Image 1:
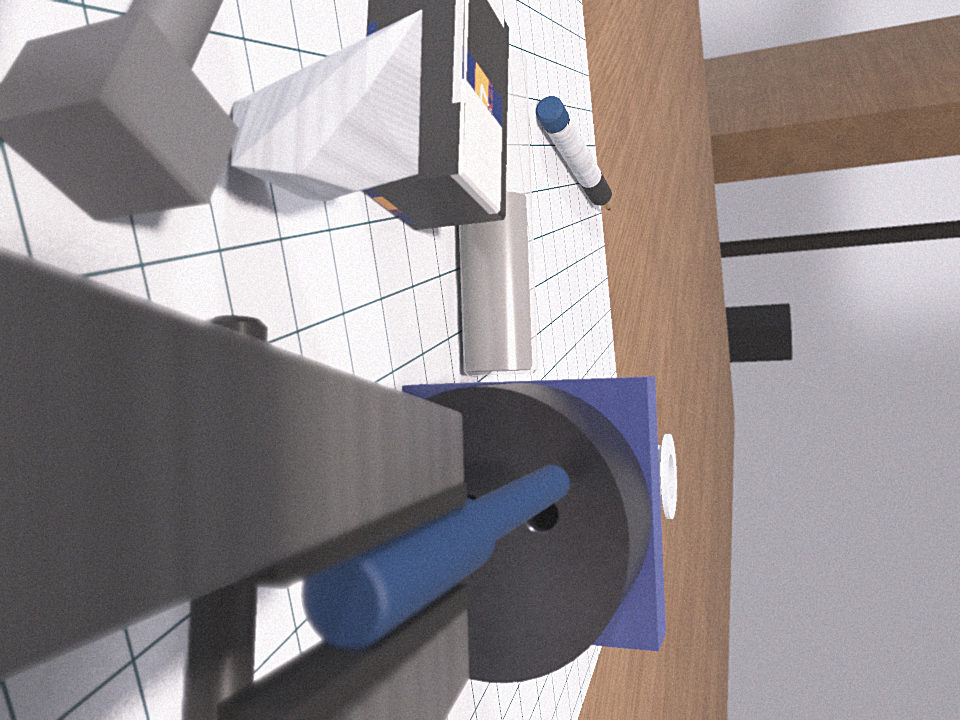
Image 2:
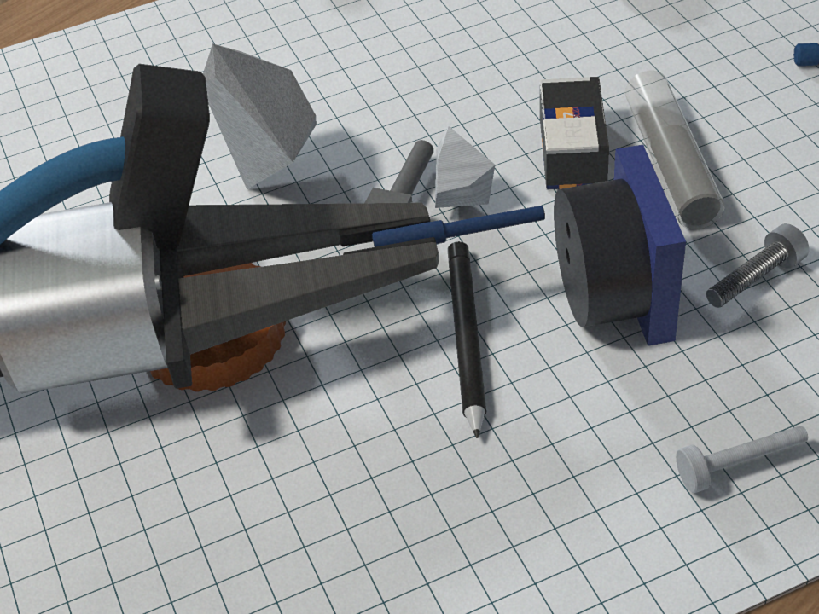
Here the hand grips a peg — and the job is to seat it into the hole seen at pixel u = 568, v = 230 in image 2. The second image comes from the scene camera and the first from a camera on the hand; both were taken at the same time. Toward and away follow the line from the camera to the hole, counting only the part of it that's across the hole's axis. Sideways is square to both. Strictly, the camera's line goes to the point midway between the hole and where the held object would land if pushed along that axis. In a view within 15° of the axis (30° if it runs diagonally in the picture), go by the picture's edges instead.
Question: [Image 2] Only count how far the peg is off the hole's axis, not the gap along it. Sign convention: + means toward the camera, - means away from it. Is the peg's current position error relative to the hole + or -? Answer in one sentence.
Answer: The error is -.

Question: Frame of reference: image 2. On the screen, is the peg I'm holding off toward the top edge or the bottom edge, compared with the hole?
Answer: top
